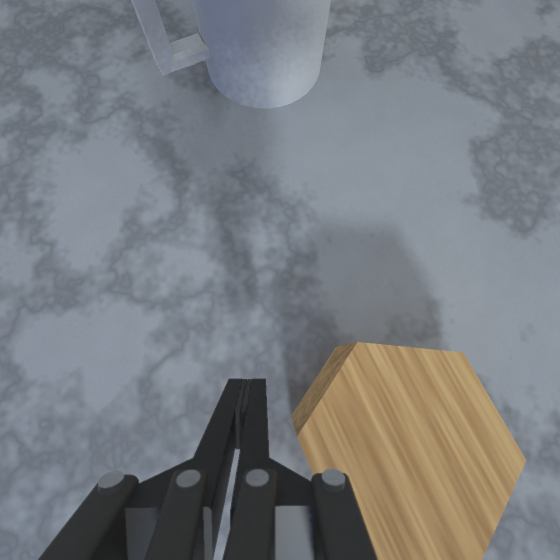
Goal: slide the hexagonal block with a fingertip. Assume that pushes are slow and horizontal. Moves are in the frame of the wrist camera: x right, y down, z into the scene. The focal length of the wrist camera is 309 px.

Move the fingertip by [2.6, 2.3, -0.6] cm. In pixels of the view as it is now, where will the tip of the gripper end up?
[318, 465]

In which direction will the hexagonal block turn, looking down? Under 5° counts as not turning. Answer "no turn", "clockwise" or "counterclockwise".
counterclockwise
